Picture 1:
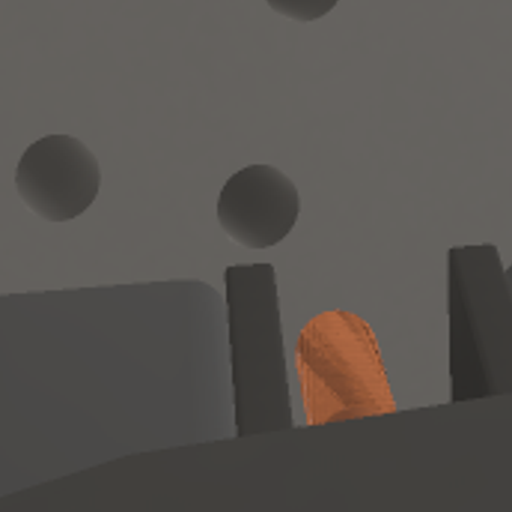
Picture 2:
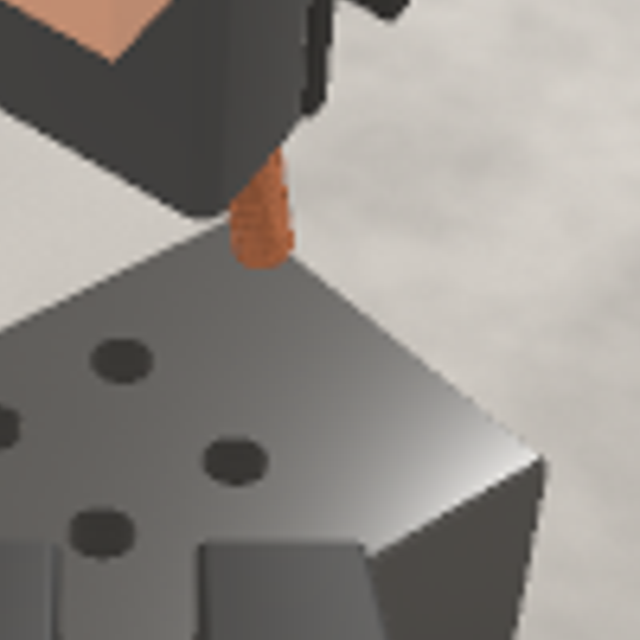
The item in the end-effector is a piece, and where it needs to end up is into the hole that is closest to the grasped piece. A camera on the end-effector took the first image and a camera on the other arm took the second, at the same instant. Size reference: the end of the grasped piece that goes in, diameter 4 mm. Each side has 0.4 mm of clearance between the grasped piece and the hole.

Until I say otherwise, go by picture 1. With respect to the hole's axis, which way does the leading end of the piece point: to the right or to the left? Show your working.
Leading end at (335, 348)
10 mm back along its center line: (349, 407)
If it were straight, that would be at (400, 408)
The difference has a component of 49.6 px to the left
At about 21.56 px/mm, that's 49.6 / 21.56 = 2.3 mm
Its tail end leans asin(2.3 / 10) = 13° that way, so its leading end points to the right
Final answer: right
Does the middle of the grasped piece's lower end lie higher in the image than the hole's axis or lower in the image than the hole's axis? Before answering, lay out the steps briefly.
Leading end at (335, 348), hole at (258, 206)
Gap along the axis ≈ 21.8 mm
Pushed straight in, it lands at (224, 247)
Its miss has a component of 38.8 px toward the bottom of the picture
Scale that way ≈ 17.66 px/mm
Offset = 38.8 / 17.66 = 2.2 mm
Final answer: lower
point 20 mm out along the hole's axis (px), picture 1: (364, 293)
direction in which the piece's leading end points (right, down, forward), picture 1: [0.02, -0.38, 0.92]
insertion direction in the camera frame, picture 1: [-0.21, -0.38, 0.90]
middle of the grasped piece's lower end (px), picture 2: (263, 246)
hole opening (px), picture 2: (235, 461)
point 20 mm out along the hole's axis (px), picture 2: (254, 238)
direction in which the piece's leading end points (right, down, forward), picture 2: [0.13, 0.58, 0.80]
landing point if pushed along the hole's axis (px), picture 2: (241, 491)
